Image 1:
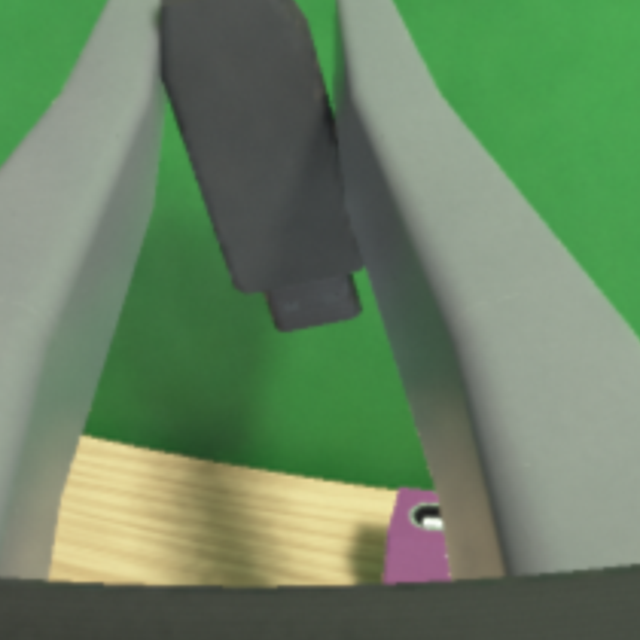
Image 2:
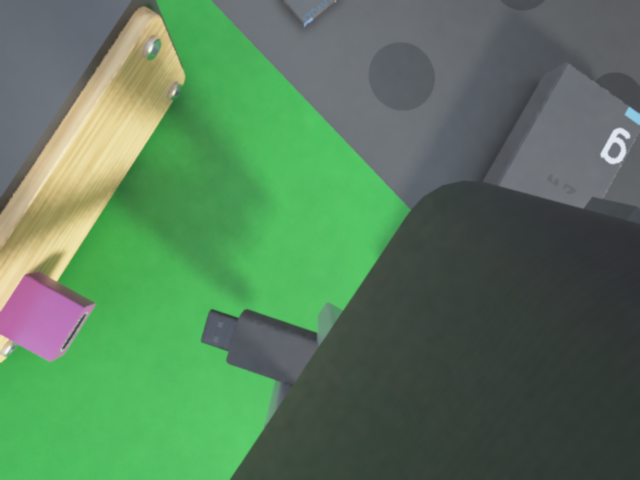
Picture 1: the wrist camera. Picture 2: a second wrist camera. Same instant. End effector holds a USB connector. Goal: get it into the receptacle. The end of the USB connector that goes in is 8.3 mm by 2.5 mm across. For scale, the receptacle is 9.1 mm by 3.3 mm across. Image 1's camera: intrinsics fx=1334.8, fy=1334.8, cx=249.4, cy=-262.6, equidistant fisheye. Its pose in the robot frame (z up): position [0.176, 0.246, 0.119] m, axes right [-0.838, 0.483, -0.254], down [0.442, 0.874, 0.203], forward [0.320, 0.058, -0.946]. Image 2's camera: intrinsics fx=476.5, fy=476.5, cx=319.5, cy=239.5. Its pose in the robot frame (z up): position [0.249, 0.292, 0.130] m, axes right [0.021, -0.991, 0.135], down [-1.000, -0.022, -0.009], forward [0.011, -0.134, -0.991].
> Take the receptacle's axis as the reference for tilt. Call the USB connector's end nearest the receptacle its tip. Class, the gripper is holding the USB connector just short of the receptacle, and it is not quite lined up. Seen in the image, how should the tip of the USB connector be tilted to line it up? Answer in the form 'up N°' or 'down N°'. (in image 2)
up 10°
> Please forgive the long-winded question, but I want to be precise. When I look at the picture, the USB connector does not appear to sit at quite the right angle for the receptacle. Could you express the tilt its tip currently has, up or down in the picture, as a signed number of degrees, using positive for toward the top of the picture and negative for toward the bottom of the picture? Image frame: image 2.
-10°
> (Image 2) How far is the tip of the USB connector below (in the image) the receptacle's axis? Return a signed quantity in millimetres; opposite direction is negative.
-14.6
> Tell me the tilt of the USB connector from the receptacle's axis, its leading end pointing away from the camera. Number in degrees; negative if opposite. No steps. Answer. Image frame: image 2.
+12
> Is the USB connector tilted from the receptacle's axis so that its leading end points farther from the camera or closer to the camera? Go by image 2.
Farther
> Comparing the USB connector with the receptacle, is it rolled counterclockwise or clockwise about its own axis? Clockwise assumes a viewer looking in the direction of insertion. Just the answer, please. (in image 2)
Counterclockwise
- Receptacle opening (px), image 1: (458, 519)
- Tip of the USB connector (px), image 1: (319, 318)
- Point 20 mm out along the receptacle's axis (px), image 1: (475, 371)
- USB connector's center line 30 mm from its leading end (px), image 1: (237, 56)
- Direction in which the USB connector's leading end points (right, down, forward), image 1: [0.25, 0.92, 0.30]
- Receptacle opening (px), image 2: (74, 331)
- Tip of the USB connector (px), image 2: (205, 325)
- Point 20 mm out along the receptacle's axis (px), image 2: (155, 376)
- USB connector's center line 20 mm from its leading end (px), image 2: (289, 353)
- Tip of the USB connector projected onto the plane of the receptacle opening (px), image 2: (112, 272)
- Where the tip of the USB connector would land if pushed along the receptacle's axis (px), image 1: (313, 495)
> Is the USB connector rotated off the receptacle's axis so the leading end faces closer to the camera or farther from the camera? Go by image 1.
Farther
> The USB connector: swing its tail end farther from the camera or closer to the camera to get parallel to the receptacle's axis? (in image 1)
Farther
